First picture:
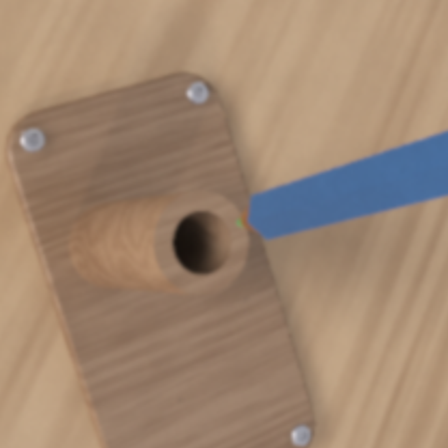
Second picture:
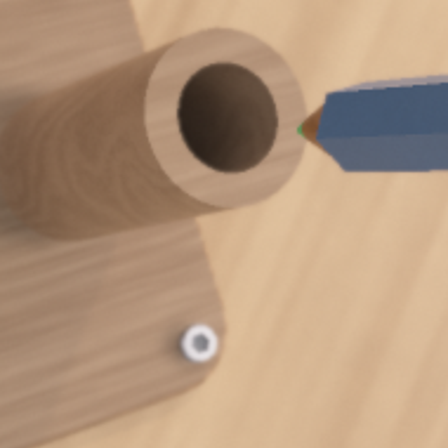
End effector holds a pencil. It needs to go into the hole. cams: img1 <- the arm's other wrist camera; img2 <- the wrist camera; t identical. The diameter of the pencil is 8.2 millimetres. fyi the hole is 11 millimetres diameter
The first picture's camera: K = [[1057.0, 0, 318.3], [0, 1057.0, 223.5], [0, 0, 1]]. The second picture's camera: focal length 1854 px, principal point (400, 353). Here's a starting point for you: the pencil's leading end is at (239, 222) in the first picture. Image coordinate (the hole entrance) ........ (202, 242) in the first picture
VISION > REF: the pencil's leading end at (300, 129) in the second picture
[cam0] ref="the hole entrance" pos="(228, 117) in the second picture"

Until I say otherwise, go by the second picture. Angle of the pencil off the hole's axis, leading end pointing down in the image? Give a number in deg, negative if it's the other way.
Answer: -6
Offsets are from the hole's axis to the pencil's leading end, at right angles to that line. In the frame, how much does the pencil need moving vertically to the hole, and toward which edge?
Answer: 3 mm, toward the top edge
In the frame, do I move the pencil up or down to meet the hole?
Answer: up
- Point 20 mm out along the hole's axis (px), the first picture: (257, 241)
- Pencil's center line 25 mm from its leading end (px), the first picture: (320, 199)
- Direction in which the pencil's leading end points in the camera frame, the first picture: [-0.52, 0.13, 0.85]
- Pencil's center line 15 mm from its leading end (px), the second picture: (383, 125)
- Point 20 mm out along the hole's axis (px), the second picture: (325, 87)
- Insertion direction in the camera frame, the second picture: [-0.51, 0.03, 0.86]
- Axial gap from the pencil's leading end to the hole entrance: 15 mm
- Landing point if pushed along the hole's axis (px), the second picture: (231, 148)
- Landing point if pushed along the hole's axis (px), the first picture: (200, 224)
